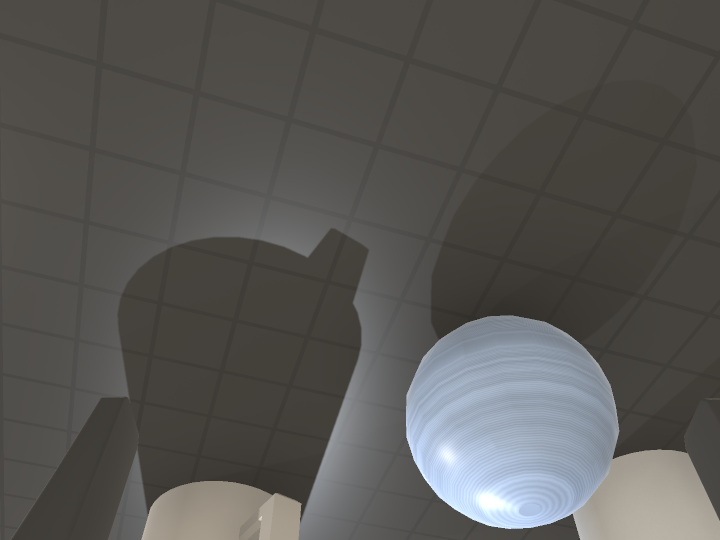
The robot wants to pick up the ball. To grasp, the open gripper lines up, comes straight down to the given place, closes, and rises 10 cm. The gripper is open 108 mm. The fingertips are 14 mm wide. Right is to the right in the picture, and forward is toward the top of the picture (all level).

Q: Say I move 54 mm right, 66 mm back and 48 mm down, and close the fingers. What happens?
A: It's held firmly, and lifts cleanly.
